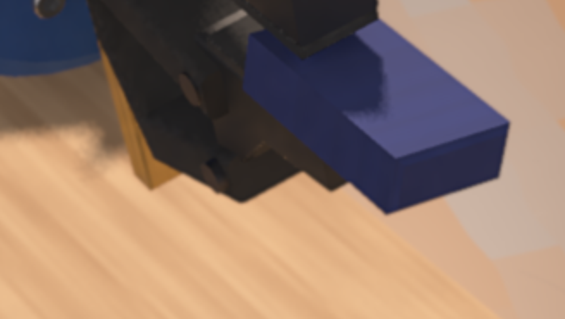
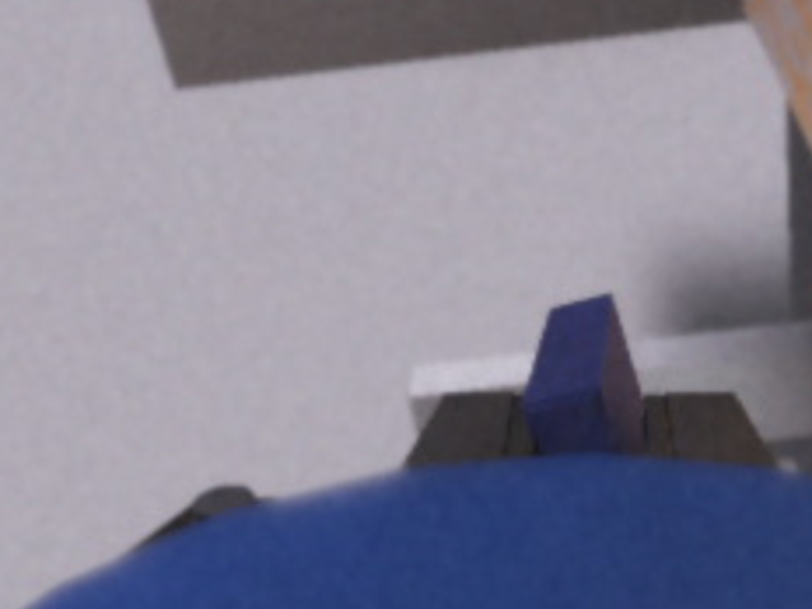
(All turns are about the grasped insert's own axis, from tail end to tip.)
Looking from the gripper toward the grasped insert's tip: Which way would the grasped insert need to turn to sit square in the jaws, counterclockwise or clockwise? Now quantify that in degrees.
16° clockwise
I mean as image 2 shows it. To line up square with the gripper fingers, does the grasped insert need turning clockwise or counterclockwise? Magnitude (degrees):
16° clockwise
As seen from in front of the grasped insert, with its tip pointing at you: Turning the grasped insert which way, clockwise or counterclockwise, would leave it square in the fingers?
Counterclockwise
